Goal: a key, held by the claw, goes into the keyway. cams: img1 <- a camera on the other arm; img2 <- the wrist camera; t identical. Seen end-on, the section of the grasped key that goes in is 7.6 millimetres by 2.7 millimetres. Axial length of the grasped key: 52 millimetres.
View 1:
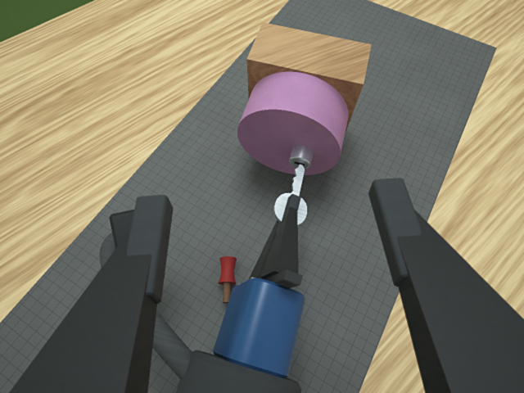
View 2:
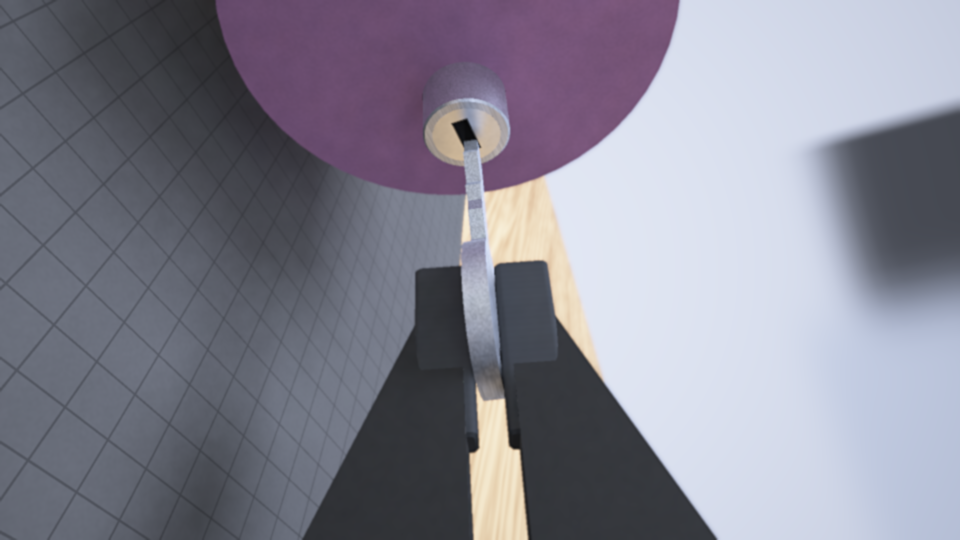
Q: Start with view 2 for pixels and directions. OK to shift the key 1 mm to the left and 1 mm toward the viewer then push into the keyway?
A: No. Tilt the key's rear end 2.1° toward the viewer, pivoting on its tip. Twist it 11.7° anticlockwise, as seen from its rear end. Then make that move, and guide it straight in.
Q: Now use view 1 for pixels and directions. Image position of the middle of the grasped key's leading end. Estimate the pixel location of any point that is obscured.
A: (300, 165)
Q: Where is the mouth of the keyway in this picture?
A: (299, 163)
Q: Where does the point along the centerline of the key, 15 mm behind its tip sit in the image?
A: (296, 181)
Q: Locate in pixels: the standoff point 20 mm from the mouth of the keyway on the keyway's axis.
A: (293, 184)
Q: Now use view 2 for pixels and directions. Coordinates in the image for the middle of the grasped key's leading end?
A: (471, 144)
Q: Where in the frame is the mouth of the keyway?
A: (466, 135)
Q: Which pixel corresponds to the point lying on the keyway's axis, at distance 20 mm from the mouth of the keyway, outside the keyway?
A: (471, 210)
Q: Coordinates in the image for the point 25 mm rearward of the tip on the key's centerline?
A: (479, 246)
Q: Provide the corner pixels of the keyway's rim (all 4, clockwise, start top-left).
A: (450, 123), (467, 117), (481, 147), (466, 152)
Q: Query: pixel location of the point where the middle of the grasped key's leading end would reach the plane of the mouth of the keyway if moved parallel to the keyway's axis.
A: (470, 139)
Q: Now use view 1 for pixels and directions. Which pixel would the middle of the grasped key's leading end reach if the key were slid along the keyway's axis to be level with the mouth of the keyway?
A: (300, 163)
